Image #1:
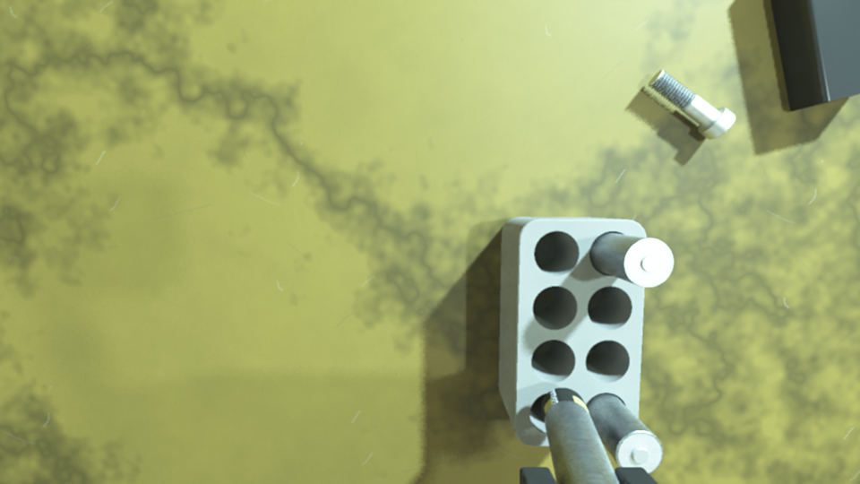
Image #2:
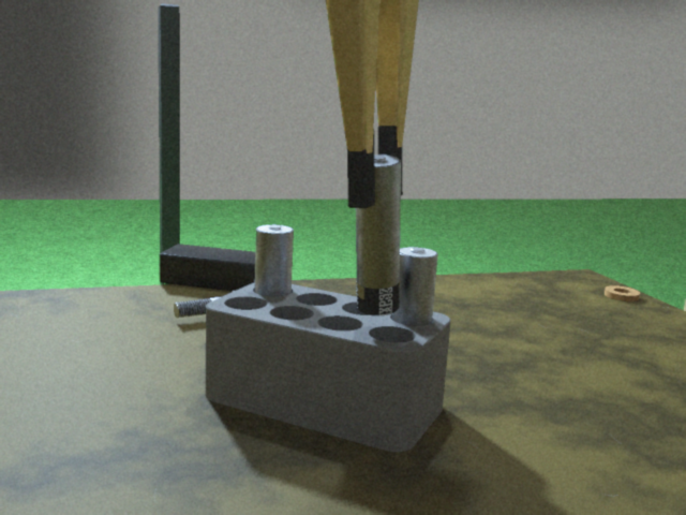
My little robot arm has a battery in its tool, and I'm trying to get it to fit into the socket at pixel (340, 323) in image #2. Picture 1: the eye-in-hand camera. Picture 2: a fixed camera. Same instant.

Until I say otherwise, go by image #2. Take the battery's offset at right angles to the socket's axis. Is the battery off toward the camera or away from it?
toward
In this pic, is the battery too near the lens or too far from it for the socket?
Too near
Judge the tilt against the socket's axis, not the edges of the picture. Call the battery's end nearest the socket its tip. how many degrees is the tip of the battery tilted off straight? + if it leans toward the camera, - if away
-9°
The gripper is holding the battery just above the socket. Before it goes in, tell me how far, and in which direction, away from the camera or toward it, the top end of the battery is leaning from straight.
9 degrees, toward the camera
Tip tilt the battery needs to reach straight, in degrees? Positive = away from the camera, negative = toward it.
-9°
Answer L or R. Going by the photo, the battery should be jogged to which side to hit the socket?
L
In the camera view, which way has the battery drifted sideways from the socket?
To the right
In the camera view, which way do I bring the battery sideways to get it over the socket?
To the left
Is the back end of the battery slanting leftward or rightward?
It slants leftward.
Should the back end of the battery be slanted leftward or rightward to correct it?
It should be slanted rightward.
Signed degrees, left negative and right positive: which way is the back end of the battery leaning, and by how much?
-4°
